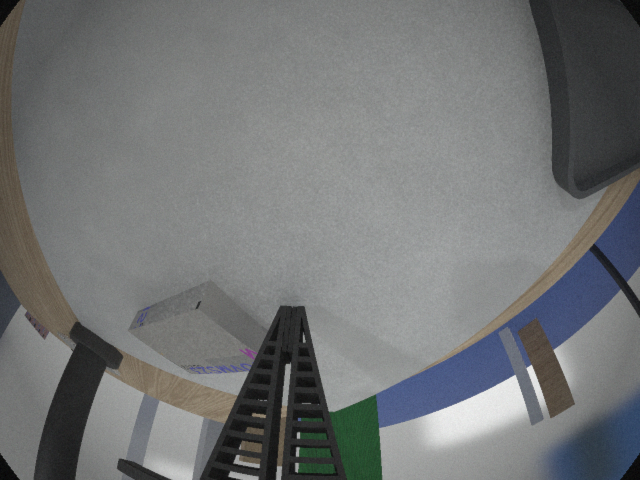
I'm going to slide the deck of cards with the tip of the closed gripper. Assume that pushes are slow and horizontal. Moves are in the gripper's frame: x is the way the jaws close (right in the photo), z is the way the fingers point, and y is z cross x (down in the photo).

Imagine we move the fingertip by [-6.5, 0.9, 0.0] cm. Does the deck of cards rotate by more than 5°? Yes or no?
Yes
